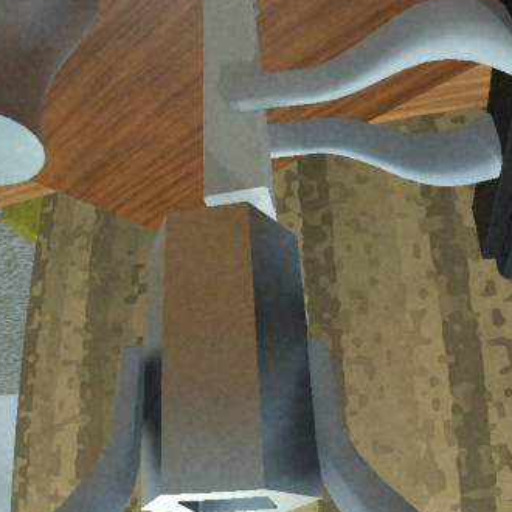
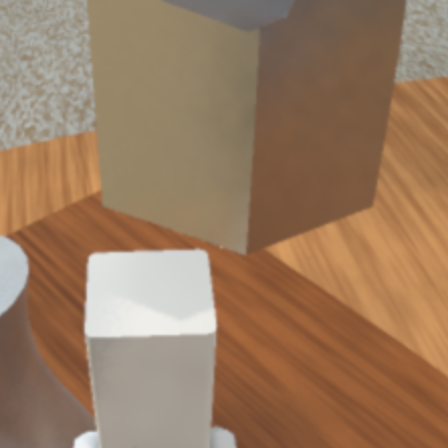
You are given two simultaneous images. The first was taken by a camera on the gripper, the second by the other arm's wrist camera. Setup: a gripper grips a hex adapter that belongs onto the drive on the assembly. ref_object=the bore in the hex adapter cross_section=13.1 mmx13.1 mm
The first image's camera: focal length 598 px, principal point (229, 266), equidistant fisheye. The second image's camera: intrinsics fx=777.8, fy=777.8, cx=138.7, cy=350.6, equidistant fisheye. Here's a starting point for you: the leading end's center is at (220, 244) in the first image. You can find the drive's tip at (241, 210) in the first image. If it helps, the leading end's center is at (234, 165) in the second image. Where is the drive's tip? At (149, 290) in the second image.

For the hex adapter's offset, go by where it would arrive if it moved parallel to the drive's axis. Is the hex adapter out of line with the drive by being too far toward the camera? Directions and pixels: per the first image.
Yes
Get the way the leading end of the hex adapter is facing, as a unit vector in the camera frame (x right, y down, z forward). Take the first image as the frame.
[-0.03, -0.85, 0.52]
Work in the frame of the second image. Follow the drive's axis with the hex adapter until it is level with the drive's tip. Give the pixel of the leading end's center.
(228, 271)
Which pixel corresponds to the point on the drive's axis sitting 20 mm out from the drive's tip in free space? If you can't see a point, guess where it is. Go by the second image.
(143, 117)
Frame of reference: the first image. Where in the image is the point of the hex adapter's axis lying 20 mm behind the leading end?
(224, 347)
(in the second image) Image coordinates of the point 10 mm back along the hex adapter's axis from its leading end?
(238, 69)
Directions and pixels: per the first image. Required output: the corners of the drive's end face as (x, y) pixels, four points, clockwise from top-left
(202, 196), (266, 186), (277, 223), (218, 232)
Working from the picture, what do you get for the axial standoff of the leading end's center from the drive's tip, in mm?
13.2 mm
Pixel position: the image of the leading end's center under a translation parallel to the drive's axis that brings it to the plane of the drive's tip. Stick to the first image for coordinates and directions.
(219, 187)
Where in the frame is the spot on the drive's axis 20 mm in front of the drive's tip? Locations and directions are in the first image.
(246, 297)
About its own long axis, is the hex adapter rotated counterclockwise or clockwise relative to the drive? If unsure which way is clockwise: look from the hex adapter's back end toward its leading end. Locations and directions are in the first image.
Clockwise
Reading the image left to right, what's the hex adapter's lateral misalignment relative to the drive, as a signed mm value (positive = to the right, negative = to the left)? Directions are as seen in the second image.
+8.1 mm
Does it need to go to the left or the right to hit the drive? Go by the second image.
left
